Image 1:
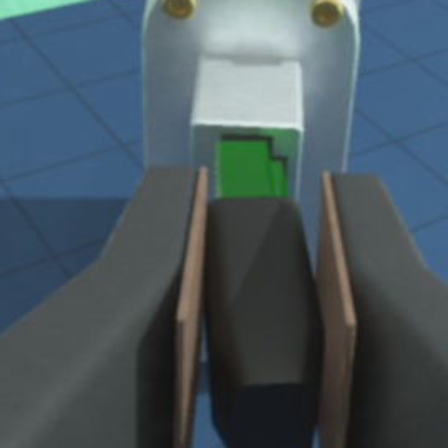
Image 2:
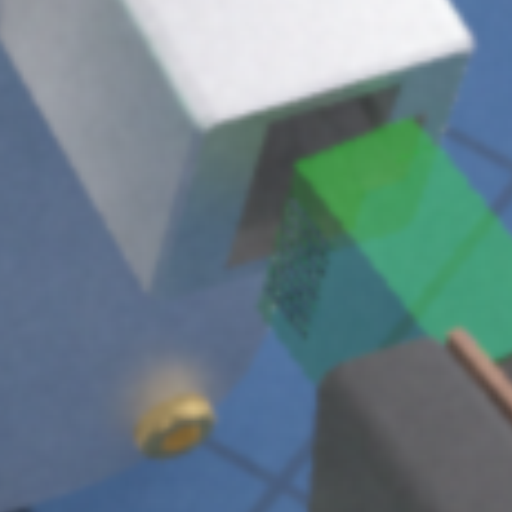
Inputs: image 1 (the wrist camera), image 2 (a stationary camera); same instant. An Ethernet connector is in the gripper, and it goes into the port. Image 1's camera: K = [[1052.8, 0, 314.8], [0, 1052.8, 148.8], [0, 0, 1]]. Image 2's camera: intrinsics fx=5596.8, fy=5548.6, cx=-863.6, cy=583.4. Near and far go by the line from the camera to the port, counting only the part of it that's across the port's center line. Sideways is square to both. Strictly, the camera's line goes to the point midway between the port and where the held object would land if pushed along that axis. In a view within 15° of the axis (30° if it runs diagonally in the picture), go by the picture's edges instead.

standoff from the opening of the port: 2.9 mm

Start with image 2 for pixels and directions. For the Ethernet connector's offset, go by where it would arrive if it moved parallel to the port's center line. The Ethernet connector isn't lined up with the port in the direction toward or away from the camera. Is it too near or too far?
Too near
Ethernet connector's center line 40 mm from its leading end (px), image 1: (270, 400)
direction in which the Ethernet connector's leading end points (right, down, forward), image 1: [-0.14, -0.55, 0.82]
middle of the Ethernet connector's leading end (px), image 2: (330, 211)
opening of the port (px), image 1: (245, 171)
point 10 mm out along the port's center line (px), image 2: (405, 332)
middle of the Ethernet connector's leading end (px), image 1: (239, 176)

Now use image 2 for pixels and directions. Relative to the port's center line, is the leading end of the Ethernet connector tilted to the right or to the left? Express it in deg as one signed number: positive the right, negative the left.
-6

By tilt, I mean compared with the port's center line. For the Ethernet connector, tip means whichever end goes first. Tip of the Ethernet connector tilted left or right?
Left
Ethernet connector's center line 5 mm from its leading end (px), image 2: (387, 284)
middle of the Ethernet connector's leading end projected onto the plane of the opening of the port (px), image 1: (240, 163)
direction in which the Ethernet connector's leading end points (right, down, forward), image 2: [-0.44, -0.75, 0.50]
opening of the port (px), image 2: (311, 177)
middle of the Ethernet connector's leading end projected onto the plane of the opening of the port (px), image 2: (303, 166)

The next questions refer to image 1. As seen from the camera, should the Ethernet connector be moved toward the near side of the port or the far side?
far

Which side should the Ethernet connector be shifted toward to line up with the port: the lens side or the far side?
the far side

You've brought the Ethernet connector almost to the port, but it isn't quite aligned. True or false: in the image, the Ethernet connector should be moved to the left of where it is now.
False

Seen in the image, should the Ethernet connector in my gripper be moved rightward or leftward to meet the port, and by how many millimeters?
Rightward, 0.7 mm
